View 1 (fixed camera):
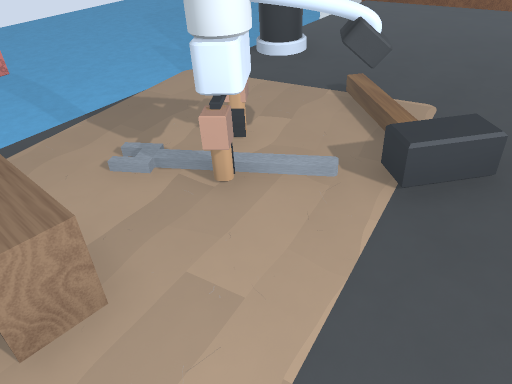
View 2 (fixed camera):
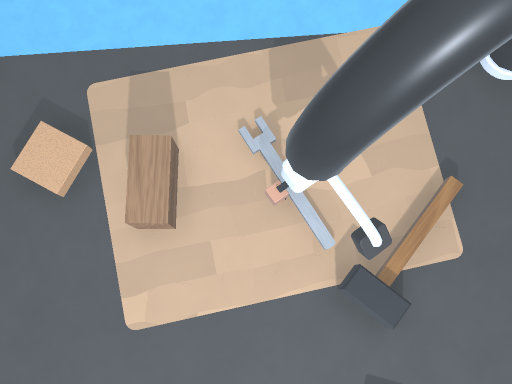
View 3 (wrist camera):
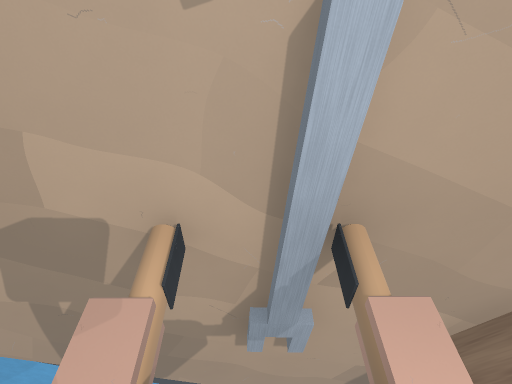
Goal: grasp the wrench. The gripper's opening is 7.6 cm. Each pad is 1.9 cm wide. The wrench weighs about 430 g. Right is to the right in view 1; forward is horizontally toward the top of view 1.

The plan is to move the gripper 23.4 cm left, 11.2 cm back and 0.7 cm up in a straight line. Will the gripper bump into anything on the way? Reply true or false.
true
